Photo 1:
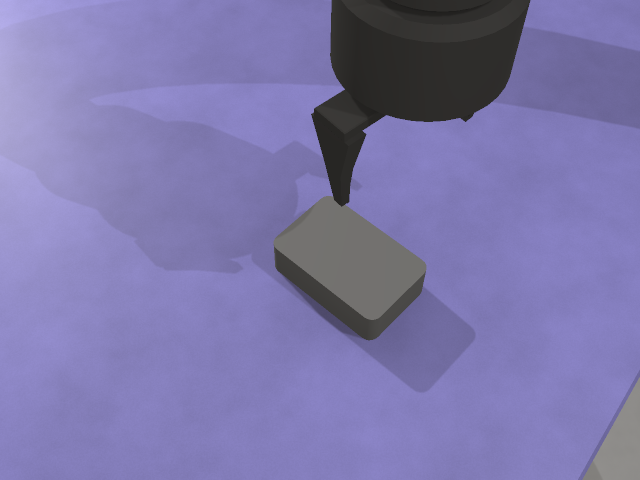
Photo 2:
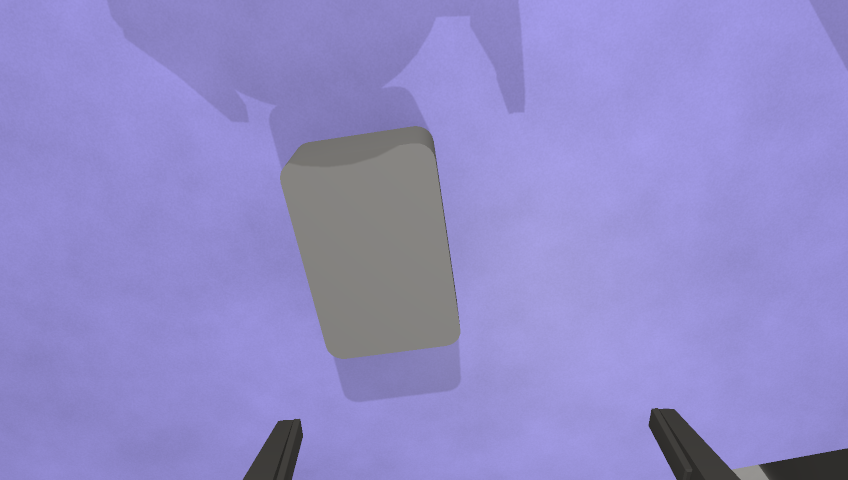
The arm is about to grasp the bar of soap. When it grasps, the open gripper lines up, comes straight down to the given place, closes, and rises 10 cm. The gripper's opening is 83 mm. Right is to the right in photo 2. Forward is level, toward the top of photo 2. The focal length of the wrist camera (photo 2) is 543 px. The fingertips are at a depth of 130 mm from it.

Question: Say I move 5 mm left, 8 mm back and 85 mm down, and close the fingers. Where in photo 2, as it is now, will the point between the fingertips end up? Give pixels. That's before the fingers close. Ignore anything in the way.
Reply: (440, 277)

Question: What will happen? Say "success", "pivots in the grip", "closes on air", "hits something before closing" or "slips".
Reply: hits something before closing

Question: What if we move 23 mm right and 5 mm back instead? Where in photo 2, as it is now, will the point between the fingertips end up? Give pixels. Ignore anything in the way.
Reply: (570, 436)

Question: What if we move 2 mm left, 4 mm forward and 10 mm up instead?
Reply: (471, 443)
